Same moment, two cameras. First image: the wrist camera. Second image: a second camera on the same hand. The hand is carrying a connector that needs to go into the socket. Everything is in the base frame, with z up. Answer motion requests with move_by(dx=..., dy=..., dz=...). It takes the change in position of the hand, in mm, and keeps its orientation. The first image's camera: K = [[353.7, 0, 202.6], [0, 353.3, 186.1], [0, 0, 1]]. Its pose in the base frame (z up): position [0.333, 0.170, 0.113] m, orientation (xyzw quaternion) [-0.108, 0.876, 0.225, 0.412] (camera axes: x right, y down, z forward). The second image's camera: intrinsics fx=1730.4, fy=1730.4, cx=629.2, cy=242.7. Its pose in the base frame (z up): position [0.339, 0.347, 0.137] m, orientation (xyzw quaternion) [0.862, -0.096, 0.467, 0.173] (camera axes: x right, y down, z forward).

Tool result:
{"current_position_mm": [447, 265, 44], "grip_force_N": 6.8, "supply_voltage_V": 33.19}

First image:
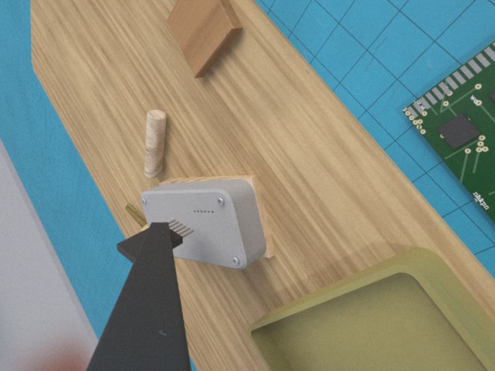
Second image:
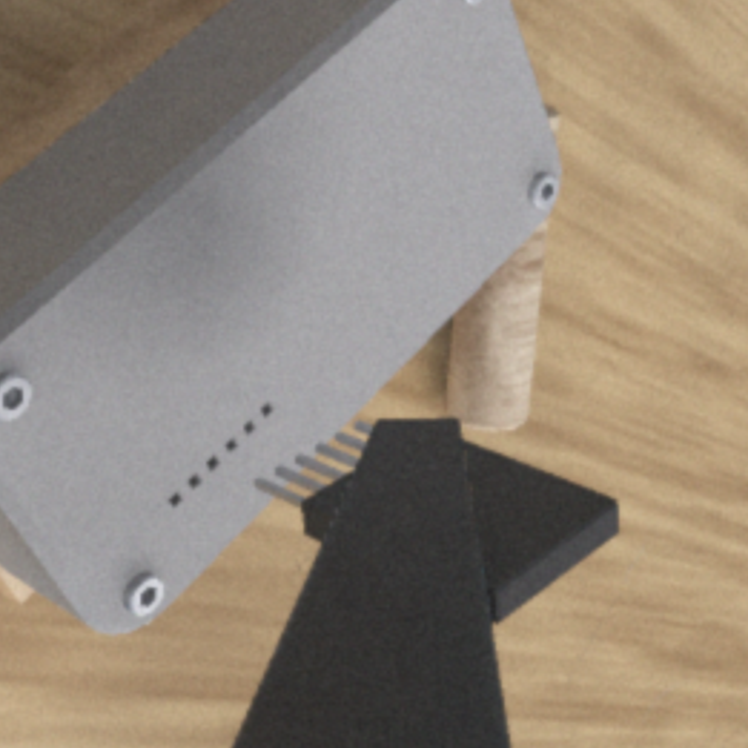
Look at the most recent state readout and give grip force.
6.8 N
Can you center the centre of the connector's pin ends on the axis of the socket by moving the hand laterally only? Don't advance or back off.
move_by(dx=-2, dy=-4, dz=0)
